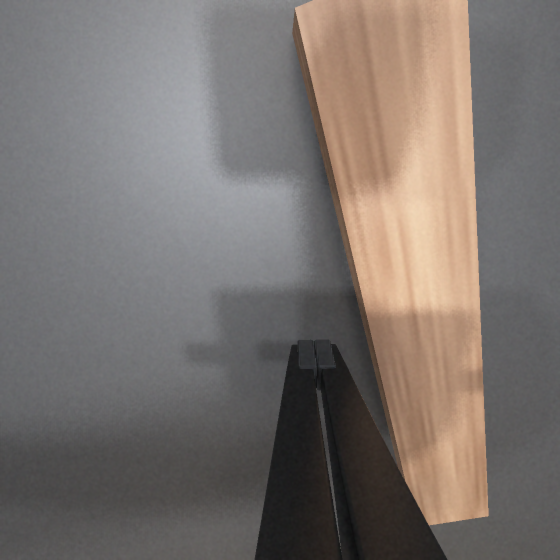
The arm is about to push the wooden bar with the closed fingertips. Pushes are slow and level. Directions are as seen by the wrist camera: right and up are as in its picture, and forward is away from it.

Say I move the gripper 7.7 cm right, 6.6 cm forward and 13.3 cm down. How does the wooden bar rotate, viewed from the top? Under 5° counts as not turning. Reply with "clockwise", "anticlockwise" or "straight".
straight
